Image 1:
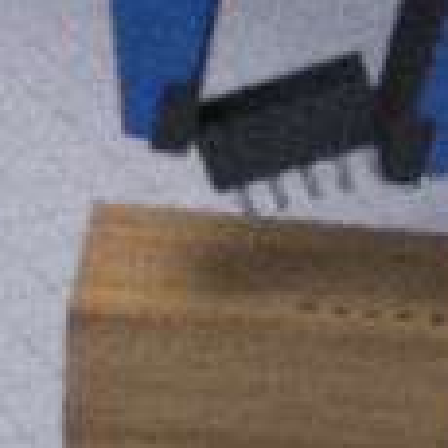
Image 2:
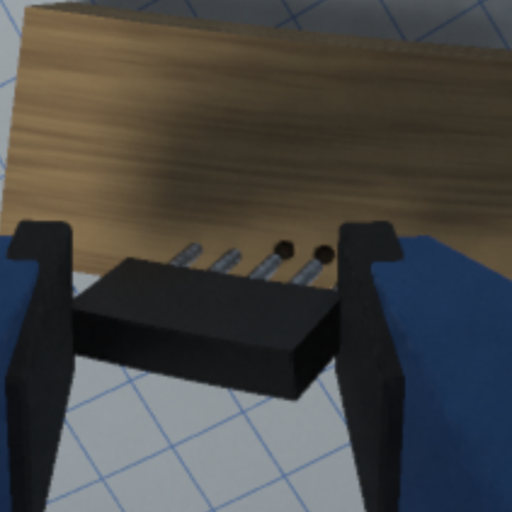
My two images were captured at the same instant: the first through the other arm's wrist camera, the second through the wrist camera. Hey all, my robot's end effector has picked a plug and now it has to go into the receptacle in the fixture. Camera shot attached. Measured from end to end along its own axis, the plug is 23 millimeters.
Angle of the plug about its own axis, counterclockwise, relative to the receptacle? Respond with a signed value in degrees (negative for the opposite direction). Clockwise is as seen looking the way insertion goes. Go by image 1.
7
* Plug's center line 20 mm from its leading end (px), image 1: (279, 104)
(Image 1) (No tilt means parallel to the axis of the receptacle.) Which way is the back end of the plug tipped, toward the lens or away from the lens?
Toward the lens
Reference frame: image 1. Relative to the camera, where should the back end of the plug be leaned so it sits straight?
Away from the camera
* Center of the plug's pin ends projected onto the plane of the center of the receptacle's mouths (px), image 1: (304, 298)
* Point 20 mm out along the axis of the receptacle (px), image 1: (390, 199)
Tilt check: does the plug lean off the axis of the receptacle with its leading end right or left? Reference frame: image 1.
Right
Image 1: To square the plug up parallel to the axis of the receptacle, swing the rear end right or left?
Right
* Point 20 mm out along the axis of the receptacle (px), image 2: (366, 295)
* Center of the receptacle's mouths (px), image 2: (364, 259)
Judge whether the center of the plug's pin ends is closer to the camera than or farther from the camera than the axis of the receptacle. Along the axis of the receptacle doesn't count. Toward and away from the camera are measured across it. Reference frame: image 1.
Farther
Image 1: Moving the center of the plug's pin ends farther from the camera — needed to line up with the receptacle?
No
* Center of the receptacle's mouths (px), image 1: (373, 312)
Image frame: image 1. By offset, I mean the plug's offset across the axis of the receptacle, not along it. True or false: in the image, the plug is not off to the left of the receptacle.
False
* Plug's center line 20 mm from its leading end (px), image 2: (187, 343)
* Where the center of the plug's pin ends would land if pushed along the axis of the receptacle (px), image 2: (281, 232)
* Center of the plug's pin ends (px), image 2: (274, 261)
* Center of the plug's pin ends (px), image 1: (316, 197)
